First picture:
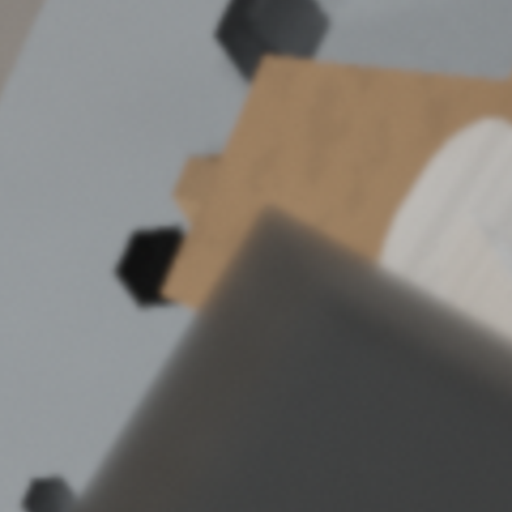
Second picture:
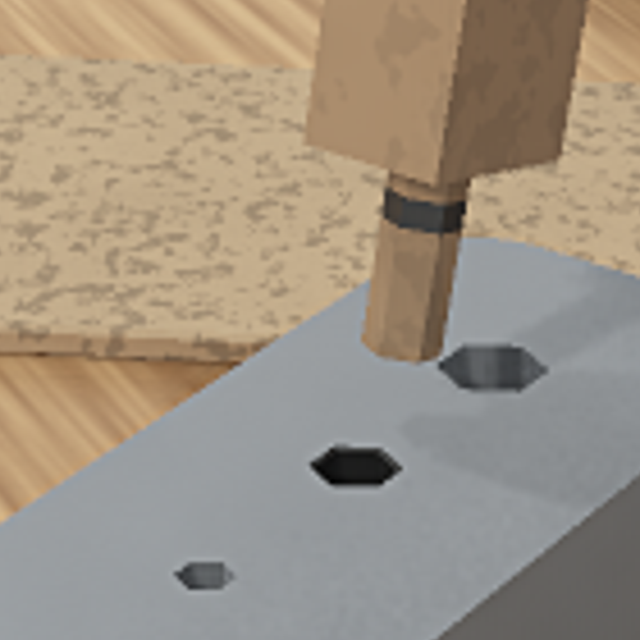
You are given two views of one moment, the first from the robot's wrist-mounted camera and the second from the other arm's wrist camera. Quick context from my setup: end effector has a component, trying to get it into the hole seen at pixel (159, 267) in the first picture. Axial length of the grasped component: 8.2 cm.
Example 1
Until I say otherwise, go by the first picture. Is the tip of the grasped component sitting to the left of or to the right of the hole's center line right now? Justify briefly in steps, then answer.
Leading end at (210, 191), hole at (159, 267)
Gap along the axis ≈ 6.2 mm
Pushed straight in, it lands at (190, 167)
Its miss has a component of 28.3 px to the right
Scale that way ≈ 12.98 px/mm
Offset = 28.3 / 12.98 = 2.2 mm
Answer: right

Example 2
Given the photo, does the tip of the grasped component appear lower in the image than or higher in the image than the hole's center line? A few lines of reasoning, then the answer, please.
Leading end at (210, 191), hole at (159, 267)
Gap along the axis ≈ 6.2 mm
Pushed straight in, it lands at (190, 167)
Its miss has a component of 98.7 px toward the top of the picture
Scale that way ≈ 12.75 px/mm
Offset = 98.7 / 12.75 = 7.7 mm
Answer: higher

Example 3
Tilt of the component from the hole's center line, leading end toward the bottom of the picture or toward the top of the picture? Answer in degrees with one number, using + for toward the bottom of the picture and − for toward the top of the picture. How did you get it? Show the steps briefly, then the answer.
Leading end at (210, 191)
30 mm back along its center line: (376, 233)
If it were straight, that would be at (328, 330)
The difference has a component of 92.9 px toward the top of the picture
At about 15.47 px/mm, that's 92.9 / 15.47 = 6.0 mm
Its rear end leans asin(6.0 / 30) = 12° that way, so its leading end points toward the bottom of the picture
Answer: 12

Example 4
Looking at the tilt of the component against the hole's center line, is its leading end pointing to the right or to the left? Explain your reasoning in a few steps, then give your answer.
Leading end at (210, 191)
30 mm back along its center line: (376, 233)
If it were straight, that would be at (328, 330)
The difference has a component of 48.7 px to the right
At about 15.74 px/mm, that's 48.7 / 15.74 = 3.1 mm
Its rear end leans asin(3.1 / 30) = 6° that way, so its leading end points to the left
Answer: left
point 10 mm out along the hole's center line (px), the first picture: (191, 310)
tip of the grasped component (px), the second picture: (400, 351)
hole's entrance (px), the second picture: (355, 466)
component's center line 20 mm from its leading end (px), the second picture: (442, 96)
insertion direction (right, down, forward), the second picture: [-0.04, 0.82, 0.57]
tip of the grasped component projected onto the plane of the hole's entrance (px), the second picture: (398, 422)

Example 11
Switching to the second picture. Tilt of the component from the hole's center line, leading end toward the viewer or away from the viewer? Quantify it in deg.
toward, 11 degrees
